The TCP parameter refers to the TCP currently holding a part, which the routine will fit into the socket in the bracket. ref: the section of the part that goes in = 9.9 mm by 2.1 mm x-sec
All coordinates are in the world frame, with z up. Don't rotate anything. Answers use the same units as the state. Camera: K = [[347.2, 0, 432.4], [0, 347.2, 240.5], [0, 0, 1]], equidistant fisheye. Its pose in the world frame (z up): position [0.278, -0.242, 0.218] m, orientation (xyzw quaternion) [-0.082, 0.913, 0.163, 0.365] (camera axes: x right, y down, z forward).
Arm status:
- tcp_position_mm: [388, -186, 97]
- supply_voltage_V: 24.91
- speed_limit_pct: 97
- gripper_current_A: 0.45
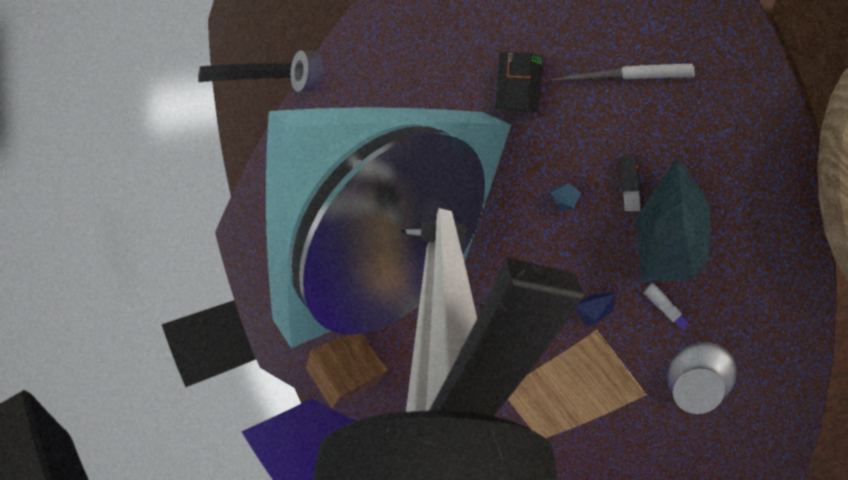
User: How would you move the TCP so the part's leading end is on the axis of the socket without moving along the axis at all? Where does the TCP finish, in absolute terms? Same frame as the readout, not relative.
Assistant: [389, -184, 94]
